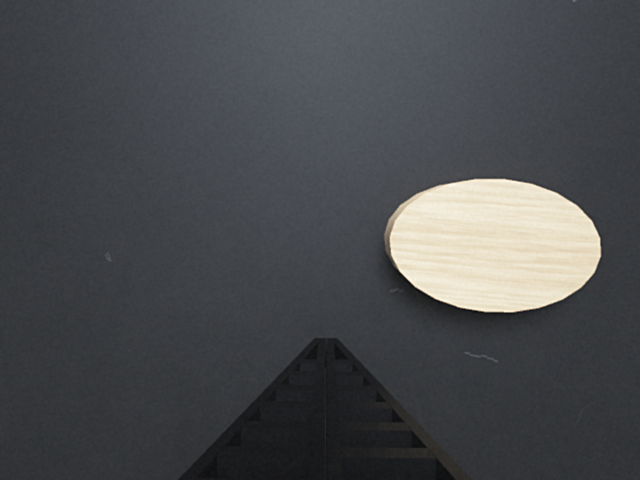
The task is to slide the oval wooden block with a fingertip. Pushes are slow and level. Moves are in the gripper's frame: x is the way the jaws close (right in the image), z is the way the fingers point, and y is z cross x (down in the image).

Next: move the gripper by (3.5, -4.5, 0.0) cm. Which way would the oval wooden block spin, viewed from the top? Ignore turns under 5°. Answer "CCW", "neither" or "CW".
CW

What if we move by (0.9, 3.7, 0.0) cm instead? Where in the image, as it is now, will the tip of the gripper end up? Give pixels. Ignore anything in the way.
(345, 424)

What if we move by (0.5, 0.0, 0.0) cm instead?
(336, 344)

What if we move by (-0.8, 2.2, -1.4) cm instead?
(305, 410)

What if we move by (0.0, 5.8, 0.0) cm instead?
(325, 466)
